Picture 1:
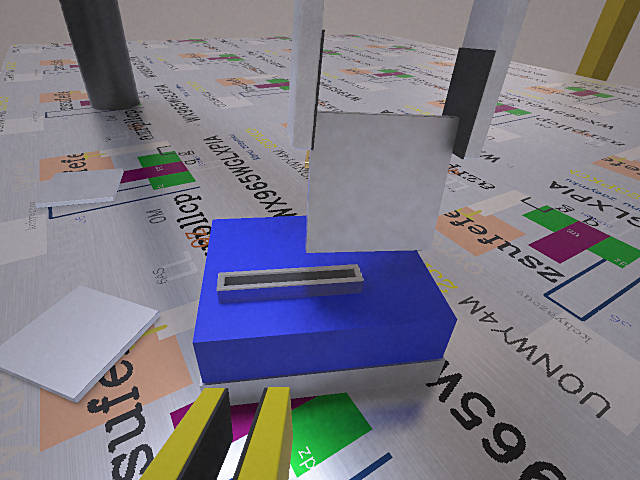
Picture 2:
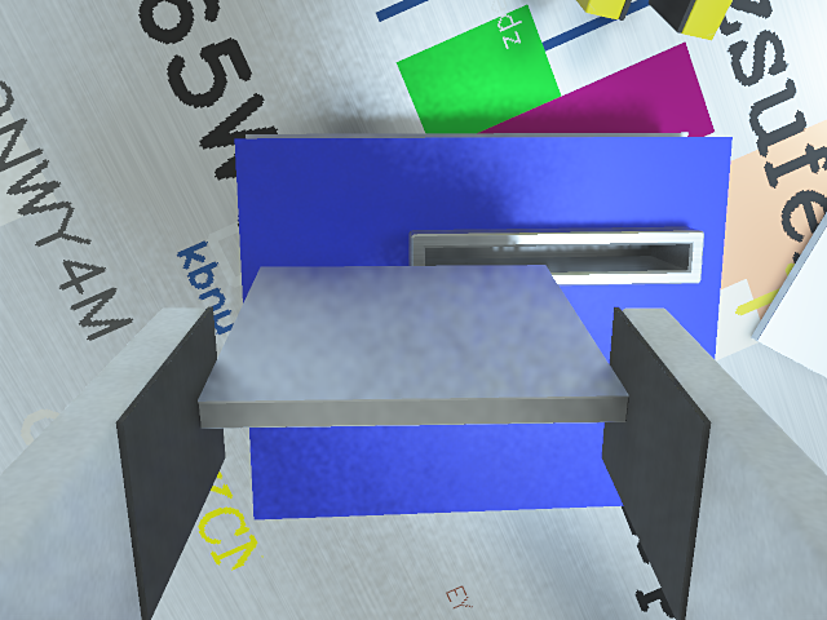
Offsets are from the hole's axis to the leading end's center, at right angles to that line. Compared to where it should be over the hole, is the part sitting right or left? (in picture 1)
right
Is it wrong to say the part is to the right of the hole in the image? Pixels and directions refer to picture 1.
No
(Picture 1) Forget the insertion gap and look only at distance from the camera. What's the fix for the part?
Move it toward the camera.
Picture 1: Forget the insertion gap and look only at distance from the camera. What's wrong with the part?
Too far from the camera.
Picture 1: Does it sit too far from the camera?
Yes.
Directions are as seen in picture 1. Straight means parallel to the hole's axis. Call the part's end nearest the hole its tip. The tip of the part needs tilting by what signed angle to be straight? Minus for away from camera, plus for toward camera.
-9.1°
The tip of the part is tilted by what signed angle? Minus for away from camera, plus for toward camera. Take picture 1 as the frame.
+9.1°
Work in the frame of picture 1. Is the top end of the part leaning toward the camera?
No
